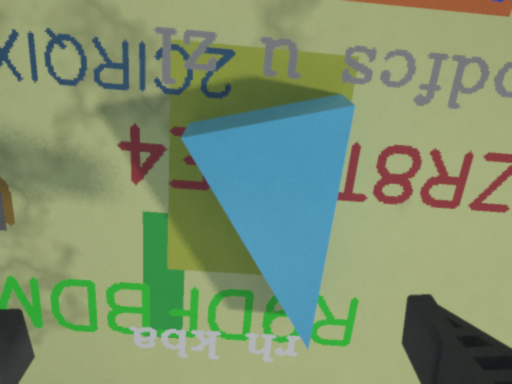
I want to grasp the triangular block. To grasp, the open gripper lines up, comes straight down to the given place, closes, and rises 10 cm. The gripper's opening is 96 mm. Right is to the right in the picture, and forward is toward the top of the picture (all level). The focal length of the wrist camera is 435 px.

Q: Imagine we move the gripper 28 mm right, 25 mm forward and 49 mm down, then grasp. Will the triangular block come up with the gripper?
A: Yes

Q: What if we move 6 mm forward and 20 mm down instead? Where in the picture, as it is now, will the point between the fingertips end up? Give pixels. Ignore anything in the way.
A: (220, 265)

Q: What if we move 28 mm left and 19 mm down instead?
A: (125, 284)

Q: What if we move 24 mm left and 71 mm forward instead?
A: (83, 33)

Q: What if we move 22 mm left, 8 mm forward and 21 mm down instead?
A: (146, 256)
